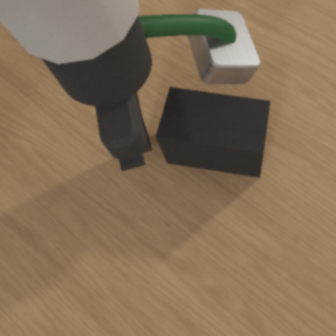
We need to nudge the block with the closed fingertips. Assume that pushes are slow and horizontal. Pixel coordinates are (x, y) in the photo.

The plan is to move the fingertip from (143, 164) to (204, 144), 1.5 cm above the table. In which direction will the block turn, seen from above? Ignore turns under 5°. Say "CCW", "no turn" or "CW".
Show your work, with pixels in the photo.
In the photo, it goes mostly right.
The center of mass is at (216, 133). Projected to the push's height, it's at (217, 140).
The push's line passes through the center of mass.
Pushing right, through the center of mass, slides it with almost no turn.
Answer: no turn
